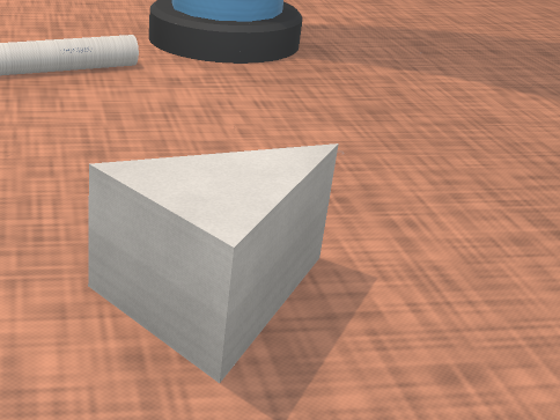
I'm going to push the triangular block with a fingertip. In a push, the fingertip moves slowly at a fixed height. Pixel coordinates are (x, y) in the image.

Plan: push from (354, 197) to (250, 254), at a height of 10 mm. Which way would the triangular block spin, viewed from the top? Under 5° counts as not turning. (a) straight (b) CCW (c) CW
c
